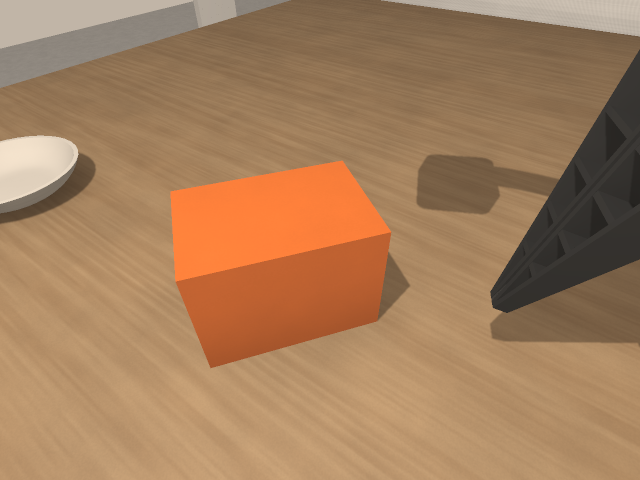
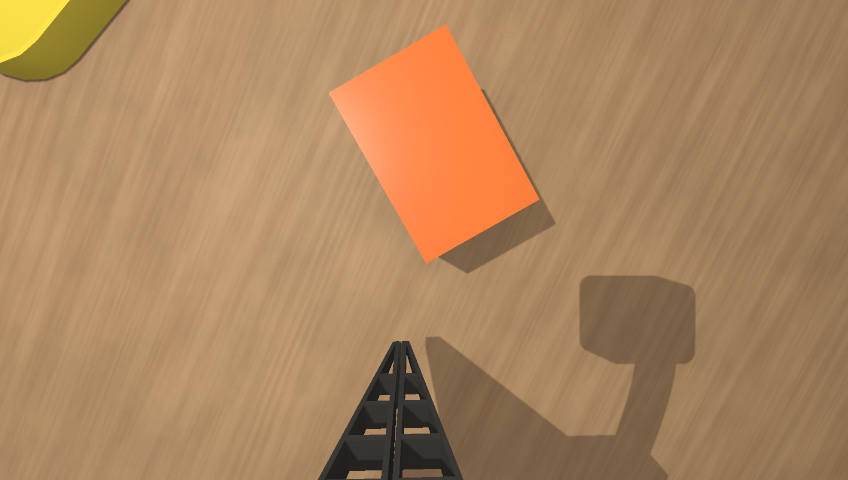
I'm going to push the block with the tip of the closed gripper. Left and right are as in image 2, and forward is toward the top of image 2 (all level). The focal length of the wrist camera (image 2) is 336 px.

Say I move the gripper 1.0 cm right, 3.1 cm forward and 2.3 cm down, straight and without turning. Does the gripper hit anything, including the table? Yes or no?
No
